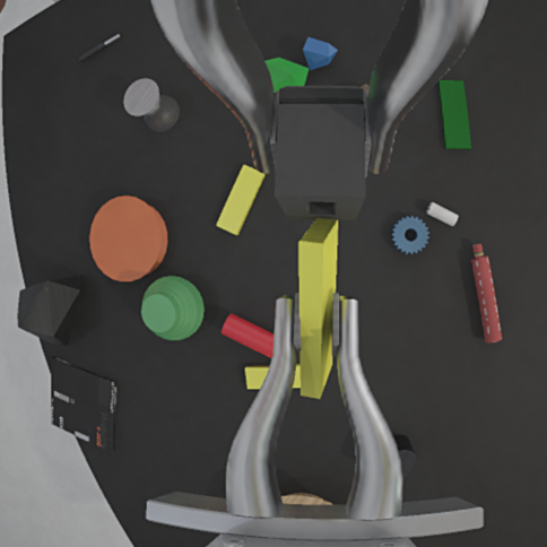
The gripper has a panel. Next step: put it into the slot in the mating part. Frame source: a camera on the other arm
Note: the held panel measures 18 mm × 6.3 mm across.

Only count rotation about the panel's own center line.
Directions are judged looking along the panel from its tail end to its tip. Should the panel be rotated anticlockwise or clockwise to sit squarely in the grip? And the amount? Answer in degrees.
clockwise, 12.6 degrees
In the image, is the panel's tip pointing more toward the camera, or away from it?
toward
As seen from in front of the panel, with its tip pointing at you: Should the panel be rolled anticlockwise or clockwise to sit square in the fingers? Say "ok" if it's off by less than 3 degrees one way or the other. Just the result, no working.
anticlockwise
